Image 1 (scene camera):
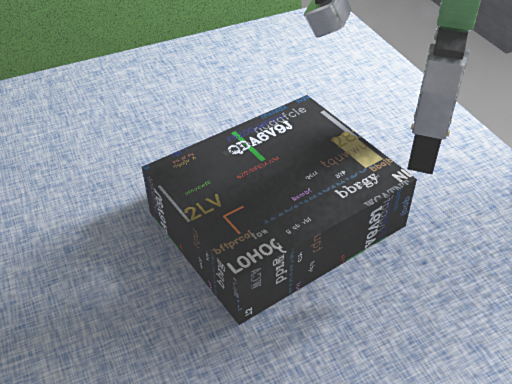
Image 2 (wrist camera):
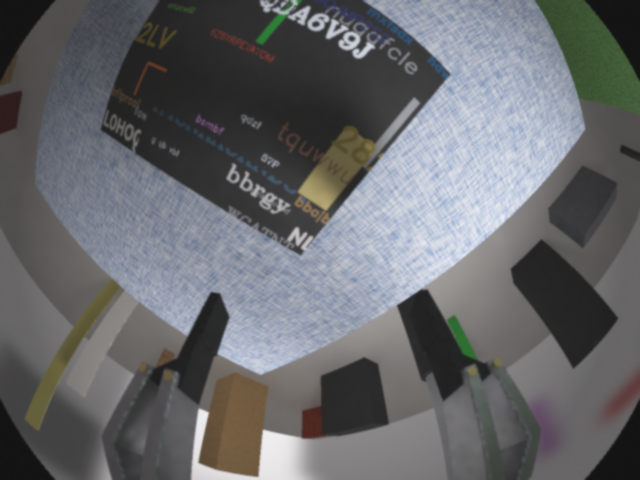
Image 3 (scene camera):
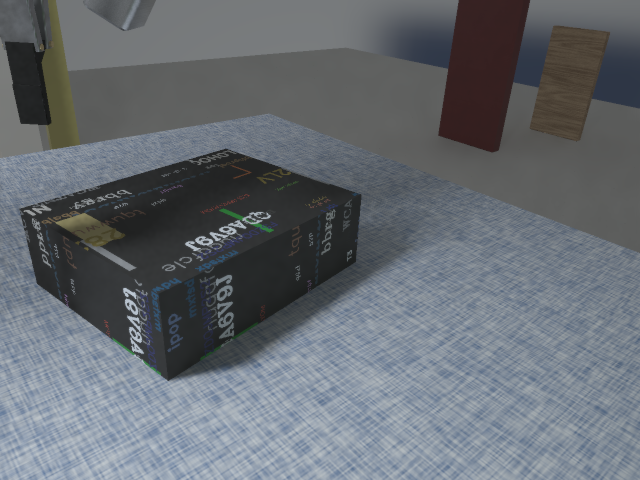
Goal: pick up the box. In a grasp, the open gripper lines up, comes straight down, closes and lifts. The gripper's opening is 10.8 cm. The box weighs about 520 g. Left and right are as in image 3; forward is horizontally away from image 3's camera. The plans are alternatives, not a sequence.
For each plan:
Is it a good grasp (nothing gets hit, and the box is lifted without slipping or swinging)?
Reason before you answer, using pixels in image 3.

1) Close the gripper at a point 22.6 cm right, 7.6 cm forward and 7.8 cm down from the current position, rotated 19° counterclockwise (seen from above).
Open fingertips: (310, 194) and (347, 248)
Their height above the table: 3.7 cm
Way in: clear.
The fingers overlap it by 2.7 cm from their tips.
They meet a corner or a slope.
That's too steep for friction to hold.
Answer: No.

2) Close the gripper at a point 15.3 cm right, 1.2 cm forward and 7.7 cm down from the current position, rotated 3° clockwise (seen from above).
Open fingertips: (212, 288) and (247, 219)
Their height above the table: 3.8 cm
Way in: a finger hits the box at (225, 256).
Answer: No.
